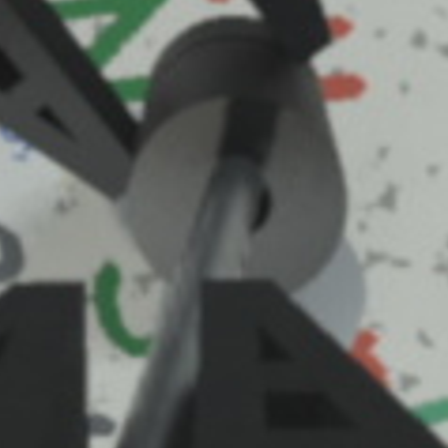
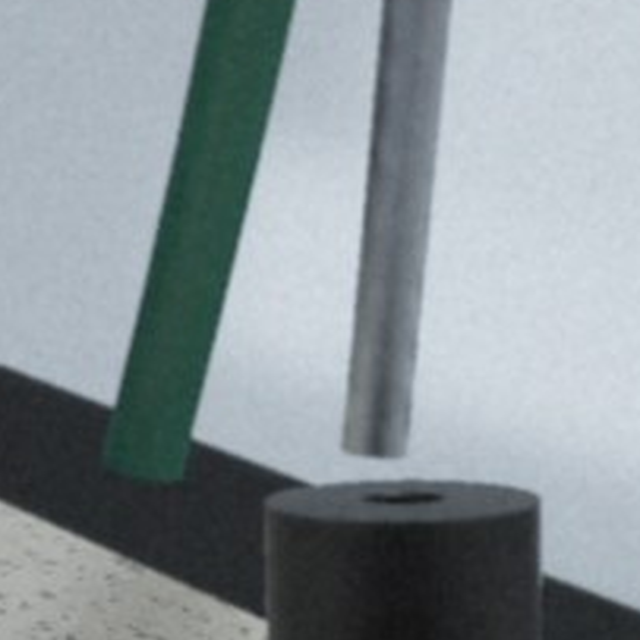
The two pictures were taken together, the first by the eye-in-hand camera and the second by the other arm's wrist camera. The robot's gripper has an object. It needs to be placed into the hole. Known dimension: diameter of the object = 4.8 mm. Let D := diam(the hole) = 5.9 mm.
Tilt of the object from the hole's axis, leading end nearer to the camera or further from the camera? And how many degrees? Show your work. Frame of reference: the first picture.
If it were straight, the object would be seen about 20° from end-on
It's seen about 21° from end-on
Its rear end leans 21 - 20 = 1° further from the camera, so its leading end points nearer to the camera
Final answer: 1° nearer

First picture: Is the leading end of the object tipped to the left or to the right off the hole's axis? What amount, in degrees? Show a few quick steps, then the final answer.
Leading end at [236, 181]
30 mm back along its center line: [189, 340]
If it were straight, that would be at [243, 333]
The difference has a component of 53.8 px to the left
At about 14.88 px/mm, that's 53.8 / 14.88 = 3.6 mm
Its rear end leans asin(3.6 / 30) = 7° that way, so its leading end points to the right
Final answer: 7° right

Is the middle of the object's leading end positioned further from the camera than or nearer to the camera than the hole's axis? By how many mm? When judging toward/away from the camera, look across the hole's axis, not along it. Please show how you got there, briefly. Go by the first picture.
The first picture: leading end at [236, 181], hole at [237, 203]
The second picture: leading end at [374, 452], hole at [404, 497]
Let g be the gap along the axis, d the offset away from the first picture's camera, and s the offset to the right in the first picture
s ≈ 0.0 mm
In the first picture it looks -1.9 mm out along the axis: 0.35 g + 0.94 d = -1.9
In the second picture it looks 3.2 mm out along the axis: 0.99 g + 0.12 d + 0.09 s = 3.2
Solving: g = 3.6 mm, d = -3.4 mm
Final answer: 3.4 mm nearer
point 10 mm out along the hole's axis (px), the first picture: [239, 246]
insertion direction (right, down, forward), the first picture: [0.01, -0.14, 0.99]
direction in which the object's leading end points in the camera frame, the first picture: [0.13, -0.16, 0.98]
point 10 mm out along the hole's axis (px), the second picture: [402, 361]
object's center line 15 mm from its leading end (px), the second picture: [394, 239]
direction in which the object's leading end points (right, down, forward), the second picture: [-0.10, 0.98, 0.15]
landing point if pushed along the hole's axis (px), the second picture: [374, 503]
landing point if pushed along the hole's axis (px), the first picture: [236, 167]

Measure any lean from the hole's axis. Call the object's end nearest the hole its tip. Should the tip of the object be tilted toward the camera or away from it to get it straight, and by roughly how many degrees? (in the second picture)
Toward the camera, 4°

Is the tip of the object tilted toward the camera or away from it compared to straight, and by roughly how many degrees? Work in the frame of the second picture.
Away from the camera, 4°

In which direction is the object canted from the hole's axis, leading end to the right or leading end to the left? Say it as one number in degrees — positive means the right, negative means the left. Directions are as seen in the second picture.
-6

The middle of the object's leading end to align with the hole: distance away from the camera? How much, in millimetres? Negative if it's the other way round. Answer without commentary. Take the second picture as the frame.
+2.7
